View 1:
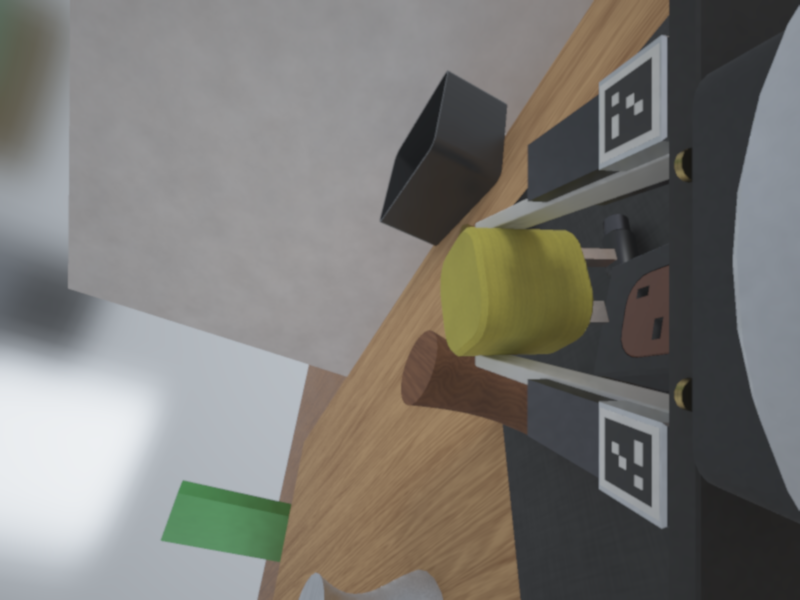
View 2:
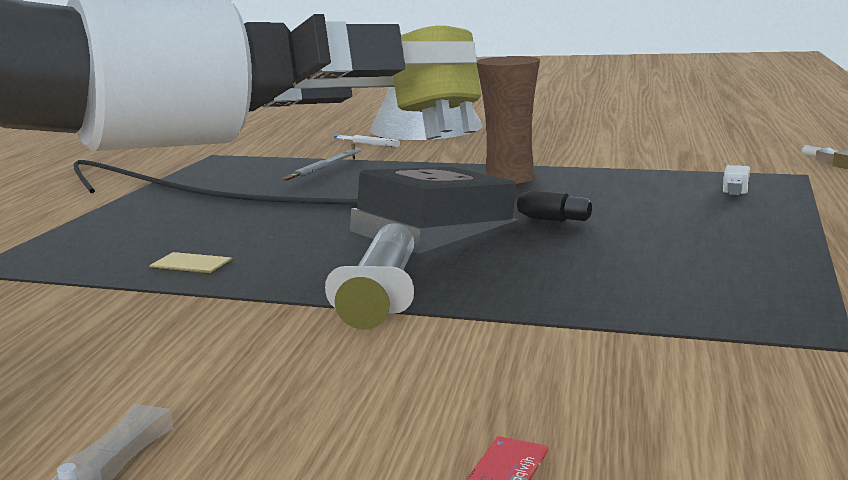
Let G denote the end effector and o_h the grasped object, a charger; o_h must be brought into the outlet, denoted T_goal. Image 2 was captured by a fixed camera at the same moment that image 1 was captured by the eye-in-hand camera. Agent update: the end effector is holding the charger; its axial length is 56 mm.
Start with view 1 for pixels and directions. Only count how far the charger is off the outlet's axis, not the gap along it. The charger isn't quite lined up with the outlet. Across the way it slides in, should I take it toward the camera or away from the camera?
toward
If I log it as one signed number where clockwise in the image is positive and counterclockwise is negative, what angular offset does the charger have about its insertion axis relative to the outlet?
-10°
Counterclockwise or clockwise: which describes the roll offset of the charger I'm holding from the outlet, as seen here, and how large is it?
Counterclockwise, 10°.
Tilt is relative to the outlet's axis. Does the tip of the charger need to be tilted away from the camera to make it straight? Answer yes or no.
no
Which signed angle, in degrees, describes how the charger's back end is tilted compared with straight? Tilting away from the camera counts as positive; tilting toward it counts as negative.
-8°
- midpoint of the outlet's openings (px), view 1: [660, 309]
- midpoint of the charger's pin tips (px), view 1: [599, 294]
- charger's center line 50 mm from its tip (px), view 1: [473, 293]
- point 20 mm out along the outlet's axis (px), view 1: [612, 292]
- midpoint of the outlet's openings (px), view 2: [434, 174]
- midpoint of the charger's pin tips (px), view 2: [444, 135]
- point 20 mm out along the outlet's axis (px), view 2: [437, 138]
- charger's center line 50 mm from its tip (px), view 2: [431, 46]
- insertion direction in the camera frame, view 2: [-0.08, 0.97, 0.21]
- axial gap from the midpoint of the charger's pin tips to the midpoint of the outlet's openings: 21.7 mm
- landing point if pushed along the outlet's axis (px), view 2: [441, 174]
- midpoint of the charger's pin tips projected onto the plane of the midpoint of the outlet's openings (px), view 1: [649, 312]
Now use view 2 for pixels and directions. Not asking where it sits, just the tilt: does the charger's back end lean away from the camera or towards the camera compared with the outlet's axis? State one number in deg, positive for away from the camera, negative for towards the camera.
+13
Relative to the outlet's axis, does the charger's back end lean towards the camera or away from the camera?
away
